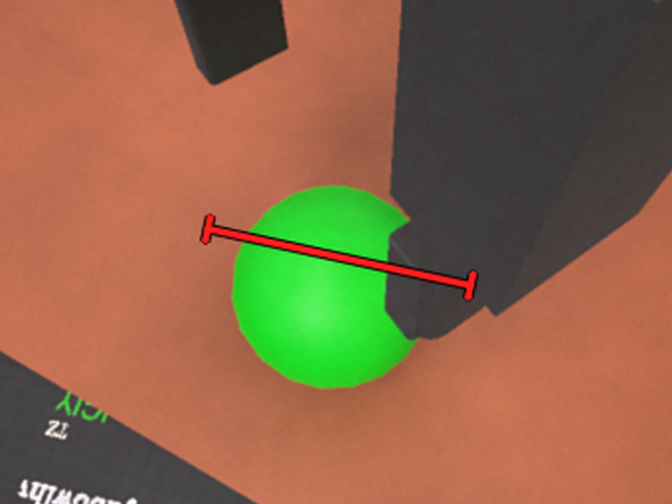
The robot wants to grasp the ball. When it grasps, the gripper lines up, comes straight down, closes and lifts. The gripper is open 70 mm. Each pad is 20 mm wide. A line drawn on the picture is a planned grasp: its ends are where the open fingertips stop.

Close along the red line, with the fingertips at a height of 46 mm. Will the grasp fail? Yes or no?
Yes
